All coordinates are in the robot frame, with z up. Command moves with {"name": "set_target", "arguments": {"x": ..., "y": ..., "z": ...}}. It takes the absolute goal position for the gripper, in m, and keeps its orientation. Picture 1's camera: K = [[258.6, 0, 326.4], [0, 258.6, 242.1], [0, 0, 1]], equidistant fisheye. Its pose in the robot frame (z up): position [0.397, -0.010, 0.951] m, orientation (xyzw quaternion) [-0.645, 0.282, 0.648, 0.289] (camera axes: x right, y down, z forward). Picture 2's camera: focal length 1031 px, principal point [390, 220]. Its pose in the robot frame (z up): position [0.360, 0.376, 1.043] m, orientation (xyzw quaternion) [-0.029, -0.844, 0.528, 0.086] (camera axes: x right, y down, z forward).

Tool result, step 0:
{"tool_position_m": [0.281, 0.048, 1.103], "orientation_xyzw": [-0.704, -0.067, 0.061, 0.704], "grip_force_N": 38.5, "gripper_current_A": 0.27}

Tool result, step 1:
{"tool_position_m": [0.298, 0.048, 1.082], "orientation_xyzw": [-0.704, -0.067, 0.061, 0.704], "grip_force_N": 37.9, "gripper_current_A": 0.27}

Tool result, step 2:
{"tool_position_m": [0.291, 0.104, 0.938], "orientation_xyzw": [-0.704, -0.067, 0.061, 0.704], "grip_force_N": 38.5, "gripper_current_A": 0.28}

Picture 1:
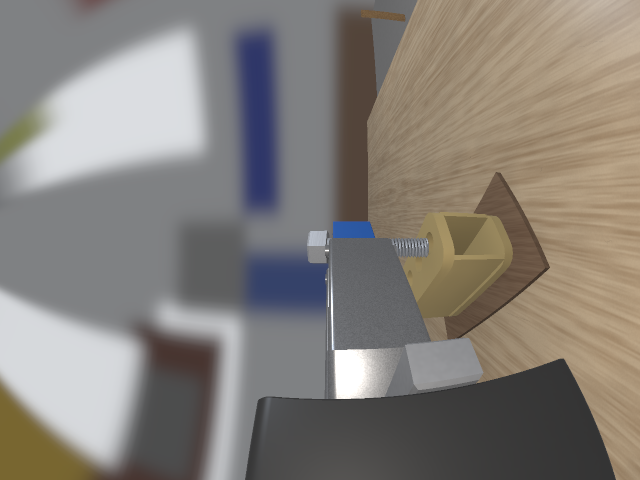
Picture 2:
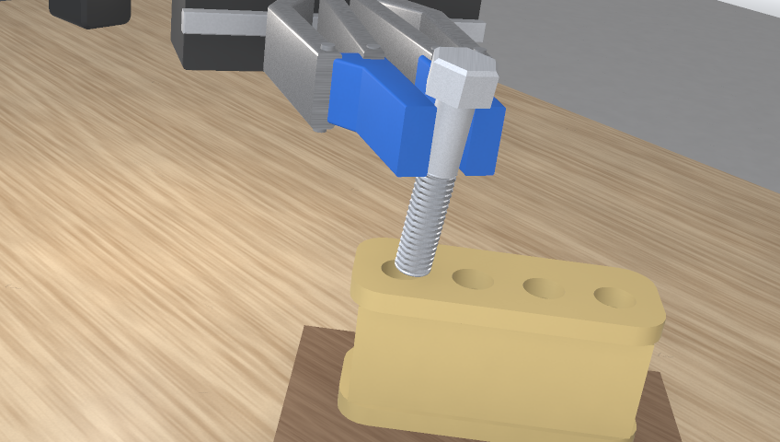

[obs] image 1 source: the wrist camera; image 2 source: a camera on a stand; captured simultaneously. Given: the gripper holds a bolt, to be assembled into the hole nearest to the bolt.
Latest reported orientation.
[-0.704, -0.067, 0.061, 0.704]

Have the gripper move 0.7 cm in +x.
{"name": "set_target", "arguments": {"x": 0.298, "y": 0.104, "z": 0.938}}

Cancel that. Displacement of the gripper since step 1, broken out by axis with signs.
[-0.007, 0.056, -0.144]

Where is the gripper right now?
[0.291, 0.104, 0.938]
